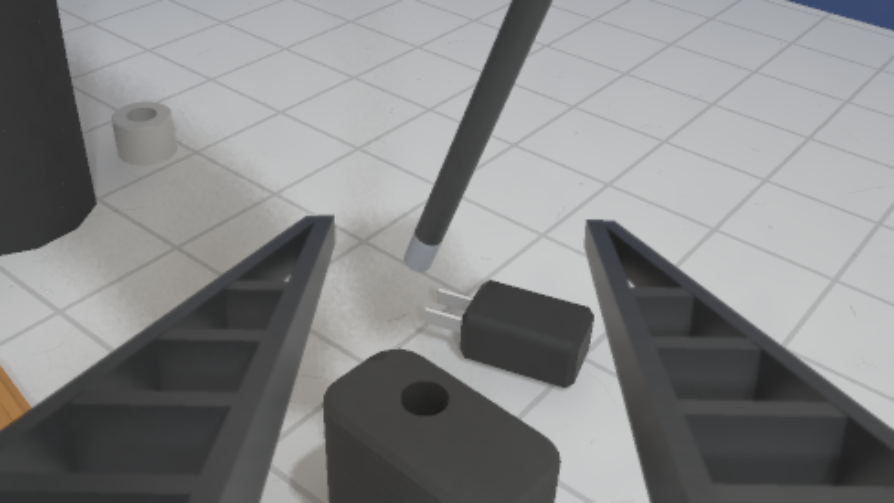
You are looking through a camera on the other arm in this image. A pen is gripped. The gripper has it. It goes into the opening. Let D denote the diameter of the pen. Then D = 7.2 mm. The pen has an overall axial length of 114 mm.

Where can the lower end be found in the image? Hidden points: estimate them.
(416, 263)
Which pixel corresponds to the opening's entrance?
(424, 398)
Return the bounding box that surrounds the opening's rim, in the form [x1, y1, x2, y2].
[400, 381, 449, 416]
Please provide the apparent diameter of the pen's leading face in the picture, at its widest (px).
21 px
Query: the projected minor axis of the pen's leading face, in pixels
15 px
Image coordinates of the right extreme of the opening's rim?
(449, 398)
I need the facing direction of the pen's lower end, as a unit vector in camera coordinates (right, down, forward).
[-0.30, 0.64, 0.71]
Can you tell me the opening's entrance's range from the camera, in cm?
26.9 cm
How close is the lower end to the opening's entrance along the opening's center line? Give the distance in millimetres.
45.3 mm
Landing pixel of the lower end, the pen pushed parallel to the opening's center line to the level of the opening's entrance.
(413, 392)
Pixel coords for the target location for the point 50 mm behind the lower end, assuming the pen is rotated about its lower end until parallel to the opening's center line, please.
(419, 83)
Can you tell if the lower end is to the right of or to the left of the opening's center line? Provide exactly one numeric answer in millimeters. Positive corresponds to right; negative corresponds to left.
-3.1
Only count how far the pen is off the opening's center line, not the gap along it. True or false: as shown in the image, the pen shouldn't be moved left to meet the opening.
True
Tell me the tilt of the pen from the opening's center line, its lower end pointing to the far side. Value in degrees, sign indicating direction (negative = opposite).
12
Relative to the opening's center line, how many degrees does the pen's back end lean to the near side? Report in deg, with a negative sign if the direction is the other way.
12
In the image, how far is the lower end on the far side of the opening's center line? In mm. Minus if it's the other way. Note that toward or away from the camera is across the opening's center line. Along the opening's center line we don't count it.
2.2
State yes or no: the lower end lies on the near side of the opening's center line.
no
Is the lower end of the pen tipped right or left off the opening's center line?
left
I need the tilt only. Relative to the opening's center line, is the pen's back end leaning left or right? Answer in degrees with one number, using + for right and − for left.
15
